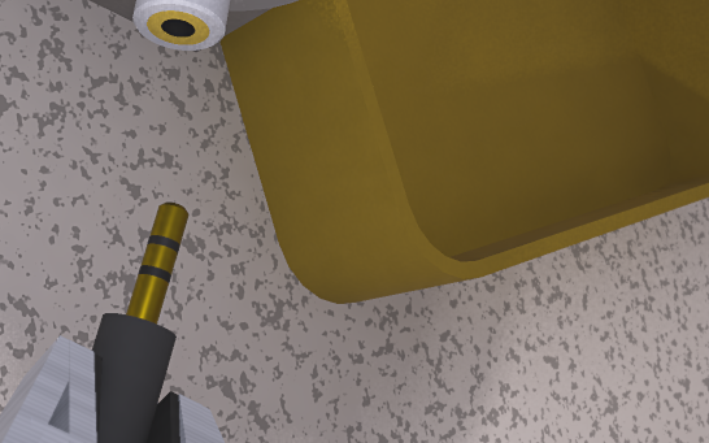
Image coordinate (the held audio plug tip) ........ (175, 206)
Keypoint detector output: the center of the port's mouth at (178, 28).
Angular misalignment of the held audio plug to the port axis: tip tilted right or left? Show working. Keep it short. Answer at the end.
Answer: Tip at (175, 206)
20 mm back along its center line: (123, 381)
If it were straight, that would be at (143, 384)
The difference has a component of 21.1 px left
At about 9.63 px/mm, that's 21.1 / 9.63 = 2.2 mm
Its tail end leans asin(2.2 / 20) = 6° that way, so its tip points right
So: Right
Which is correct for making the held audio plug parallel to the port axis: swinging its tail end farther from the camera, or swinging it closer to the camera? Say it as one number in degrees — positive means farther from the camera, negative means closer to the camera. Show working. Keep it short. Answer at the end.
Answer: Tip at (175, 206)
20 mm back along its center line: (123, 381)
If it were straight, that would be at (143, 384)
The difference has a component of 1.6 px farther from the camera
At about 1.89 px/mm, that's 1.6 / 1.89 = 0.8 mm
Its tail end leans asin(0.8 / 20) = 2° that way, so its tip points closer to the camera
So: -2
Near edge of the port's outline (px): (179, 19)
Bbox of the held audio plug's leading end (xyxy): [164, 202, 185, 211]
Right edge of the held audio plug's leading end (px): (185, 209)
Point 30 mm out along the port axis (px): (133, 265)
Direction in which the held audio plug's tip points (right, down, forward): [0.28, -0.90, 0.34]
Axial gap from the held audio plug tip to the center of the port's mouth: 22.5 mm
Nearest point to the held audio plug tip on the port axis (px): (145, 201)
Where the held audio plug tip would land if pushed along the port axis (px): (205, 32)
